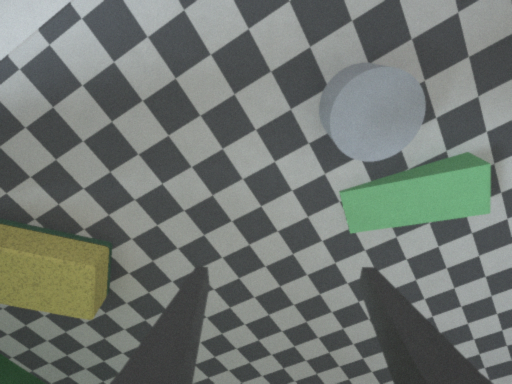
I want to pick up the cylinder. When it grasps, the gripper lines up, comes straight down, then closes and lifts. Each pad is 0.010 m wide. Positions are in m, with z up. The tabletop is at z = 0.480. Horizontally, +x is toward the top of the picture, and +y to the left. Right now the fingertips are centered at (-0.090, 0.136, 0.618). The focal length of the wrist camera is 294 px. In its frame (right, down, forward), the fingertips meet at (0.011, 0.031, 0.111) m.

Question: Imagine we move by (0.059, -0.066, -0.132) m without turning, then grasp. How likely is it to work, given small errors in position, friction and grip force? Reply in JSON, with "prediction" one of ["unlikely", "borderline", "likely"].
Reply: {"prediction": "borderline"}
